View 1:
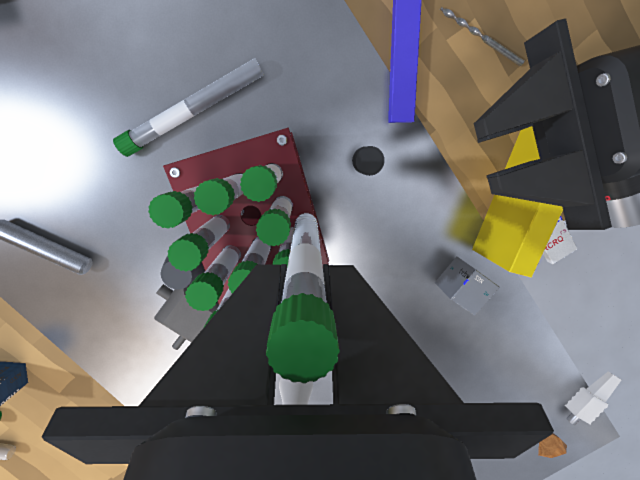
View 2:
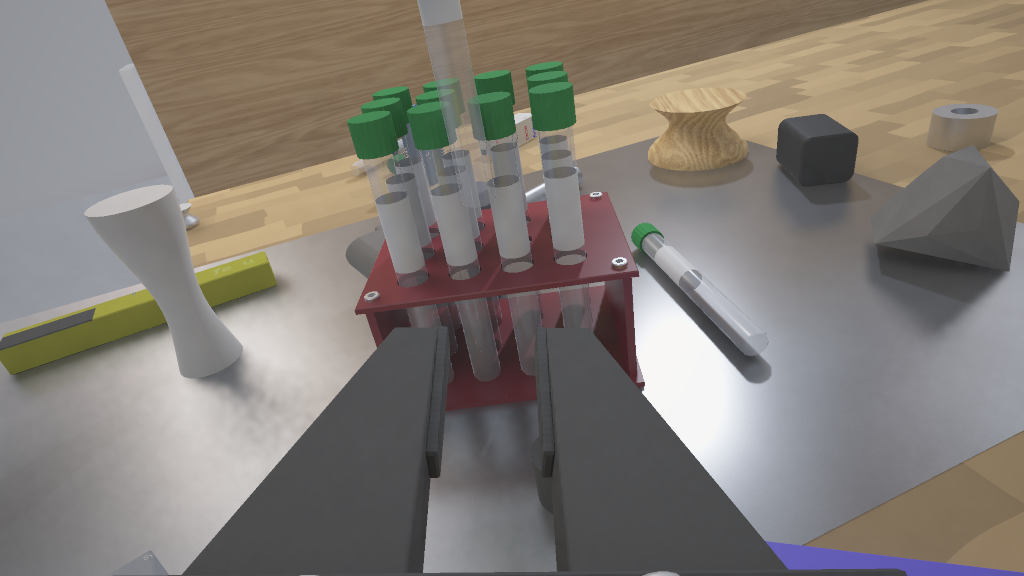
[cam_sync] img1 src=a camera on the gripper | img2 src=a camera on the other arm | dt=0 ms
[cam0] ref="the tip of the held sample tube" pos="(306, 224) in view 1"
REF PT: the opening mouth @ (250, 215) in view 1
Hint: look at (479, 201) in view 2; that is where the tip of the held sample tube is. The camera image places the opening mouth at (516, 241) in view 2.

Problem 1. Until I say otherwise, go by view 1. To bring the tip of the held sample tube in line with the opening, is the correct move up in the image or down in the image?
Down
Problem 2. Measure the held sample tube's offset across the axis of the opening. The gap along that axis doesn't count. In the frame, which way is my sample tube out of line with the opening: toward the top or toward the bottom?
top
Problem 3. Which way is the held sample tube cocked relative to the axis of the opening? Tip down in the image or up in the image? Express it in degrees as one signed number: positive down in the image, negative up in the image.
-1
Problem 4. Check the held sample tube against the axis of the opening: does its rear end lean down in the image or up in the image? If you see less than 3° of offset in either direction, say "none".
none
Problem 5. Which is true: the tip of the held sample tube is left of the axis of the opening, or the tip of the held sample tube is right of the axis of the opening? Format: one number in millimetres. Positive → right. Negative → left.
32
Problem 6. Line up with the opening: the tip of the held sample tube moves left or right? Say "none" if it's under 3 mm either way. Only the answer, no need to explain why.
Left
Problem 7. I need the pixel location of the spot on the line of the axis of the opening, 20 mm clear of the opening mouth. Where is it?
(244, 222)
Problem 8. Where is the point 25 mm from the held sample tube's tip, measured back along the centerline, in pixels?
(305, 237)
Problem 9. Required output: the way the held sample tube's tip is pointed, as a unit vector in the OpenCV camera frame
[-0.02, -0.28, 0.96]
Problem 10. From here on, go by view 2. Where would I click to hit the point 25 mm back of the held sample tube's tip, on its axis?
(463, 123)
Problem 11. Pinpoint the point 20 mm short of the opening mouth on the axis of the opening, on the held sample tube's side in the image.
(508, 193)
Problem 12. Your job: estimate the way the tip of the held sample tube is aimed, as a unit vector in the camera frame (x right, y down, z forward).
[0.16, 0.86, 0.49]
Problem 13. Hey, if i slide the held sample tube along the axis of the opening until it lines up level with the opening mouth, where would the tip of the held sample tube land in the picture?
(495, 283)
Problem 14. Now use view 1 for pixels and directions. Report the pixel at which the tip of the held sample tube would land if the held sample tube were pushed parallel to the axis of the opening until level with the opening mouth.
(306, 212)
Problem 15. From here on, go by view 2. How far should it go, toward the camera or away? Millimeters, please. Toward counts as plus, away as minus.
-31 mm
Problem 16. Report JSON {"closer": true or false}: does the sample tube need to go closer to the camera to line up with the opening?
{"closer": false}
